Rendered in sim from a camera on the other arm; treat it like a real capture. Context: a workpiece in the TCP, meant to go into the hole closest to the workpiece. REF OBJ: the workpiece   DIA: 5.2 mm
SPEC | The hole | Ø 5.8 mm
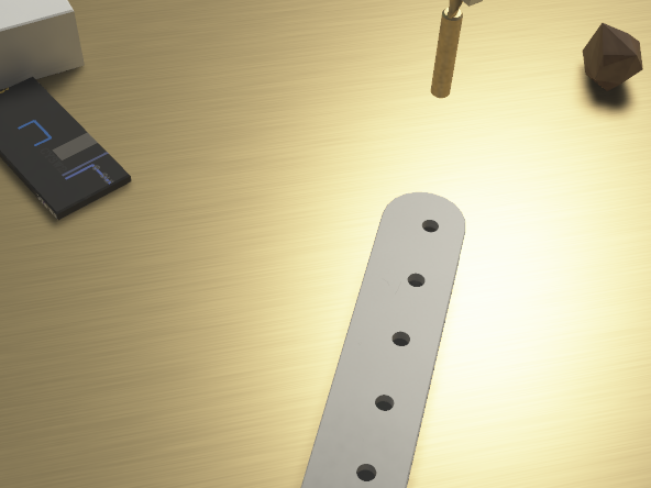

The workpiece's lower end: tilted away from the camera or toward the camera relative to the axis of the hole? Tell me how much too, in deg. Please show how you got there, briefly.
If it were straight, the workpiece would be seen about 50° from end-on
It's seen about 50° from end-on
Its tail end leans 50 - 50 = 0°
=> 0°
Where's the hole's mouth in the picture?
[416, 280]
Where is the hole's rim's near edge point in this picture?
[415, 286]
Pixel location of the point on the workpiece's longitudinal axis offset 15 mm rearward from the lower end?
[447, 46]
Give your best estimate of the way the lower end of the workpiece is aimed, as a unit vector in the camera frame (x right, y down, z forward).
[-0.05, 0.57, 0.82]
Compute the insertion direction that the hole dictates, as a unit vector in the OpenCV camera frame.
[-0.05, 0.57, 0.82]
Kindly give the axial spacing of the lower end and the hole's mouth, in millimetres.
78.2
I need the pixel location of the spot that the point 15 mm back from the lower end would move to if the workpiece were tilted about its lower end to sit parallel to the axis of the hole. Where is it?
[447, 46]
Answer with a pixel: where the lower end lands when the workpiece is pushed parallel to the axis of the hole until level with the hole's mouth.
[410, 280]
